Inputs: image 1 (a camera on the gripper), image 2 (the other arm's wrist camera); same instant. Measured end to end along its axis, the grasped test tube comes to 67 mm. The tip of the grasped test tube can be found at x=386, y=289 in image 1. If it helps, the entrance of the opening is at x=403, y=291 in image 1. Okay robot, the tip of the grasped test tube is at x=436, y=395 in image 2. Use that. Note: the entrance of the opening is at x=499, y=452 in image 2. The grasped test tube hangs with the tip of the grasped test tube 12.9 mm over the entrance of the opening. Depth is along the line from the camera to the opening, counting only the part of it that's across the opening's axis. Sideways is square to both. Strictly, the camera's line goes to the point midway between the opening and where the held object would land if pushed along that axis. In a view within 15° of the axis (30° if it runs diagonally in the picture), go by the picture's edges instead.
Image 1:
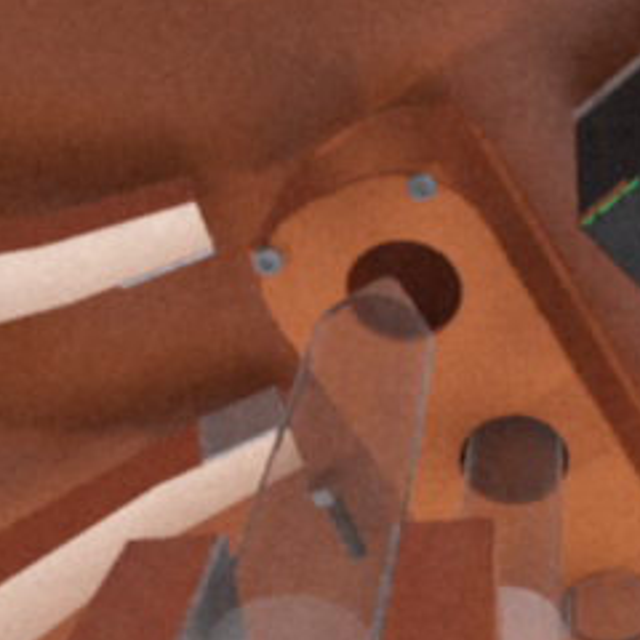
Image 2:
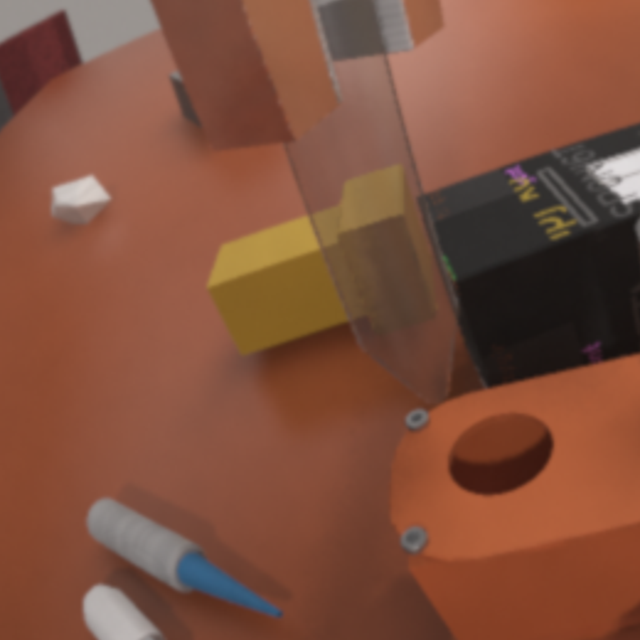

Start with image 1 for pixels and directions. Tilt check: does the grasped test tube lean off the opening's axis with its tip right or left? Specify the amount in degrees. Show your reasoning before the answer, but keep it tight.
Tip at x=386, y=289
50 mm back along its center line: x=325, y=533
If it were straight, that would be at x=318, y=534
The difference has a component of 6.6 px right
At about 9.33 px/mm, that's 6.6 / 9.33 = 0.7 mm
Its rear end leans asin(0.7 / 50) = 1° that way, so its tip points left
Final answer: 1 degree left
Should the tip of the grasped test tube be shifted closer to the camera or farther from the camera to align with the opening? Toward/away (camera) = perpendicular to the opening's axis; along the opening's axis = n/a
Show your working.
Image 1: tip at x=386, y=289, opening at x=403, y=291
Image 2: tip at x=436, y=395, opening at x=499, y=452
Let g be the gap along the axis, d the offset away from image 1's camera, and s the offset to the right in image 1
s ≈ -2.7 mm
In image 1 it looks 0.3 mm out along the axis: 0.53 g + 0.85 d + 0.01 s = 0.3
In image 2 it looks 12.7 mm out along the axis: 0.72 g - 0.57 d + 0.39 s = 12.7
Solving: g = 13.0 mm, d = -7.7 mm
Final answer: farther
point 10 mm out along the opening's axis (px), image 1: x=395, y=325
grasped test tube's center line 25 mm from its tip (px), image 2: x=389, y=271
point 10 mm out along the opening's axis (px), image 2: x=483, y=411
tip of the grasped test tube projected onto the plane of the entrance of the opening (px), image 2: x=459, y=448
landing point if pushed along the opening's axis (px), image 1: x=398, y=248
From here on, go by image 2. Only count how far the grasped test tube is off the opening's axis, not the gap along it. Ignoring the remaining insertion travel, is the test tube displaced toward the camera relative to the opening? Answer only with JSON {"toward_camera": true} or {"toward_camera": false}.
{"toward_camera": false}
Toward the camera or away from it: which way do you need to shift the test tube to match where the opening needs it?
Toward
